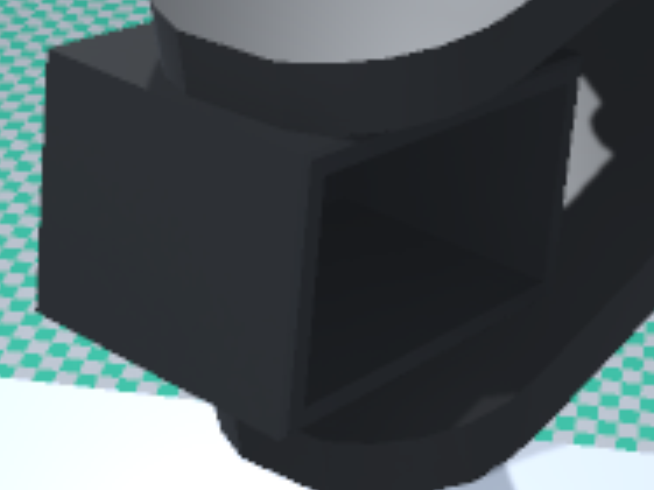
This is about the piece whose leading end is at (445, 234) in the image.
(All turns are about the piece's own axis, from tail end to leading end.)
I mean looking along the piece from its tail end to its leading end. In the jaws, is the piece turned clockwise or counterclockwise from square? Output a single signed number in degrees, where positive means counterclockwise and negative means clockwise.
15
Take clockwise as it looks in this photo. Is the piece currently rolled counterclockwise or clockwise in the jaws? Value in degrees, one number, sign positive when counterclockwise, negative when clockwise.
-15
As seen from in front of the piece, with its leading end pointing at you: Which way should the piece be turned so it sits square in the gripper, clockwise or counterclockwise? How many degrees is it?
15° counterclockwise
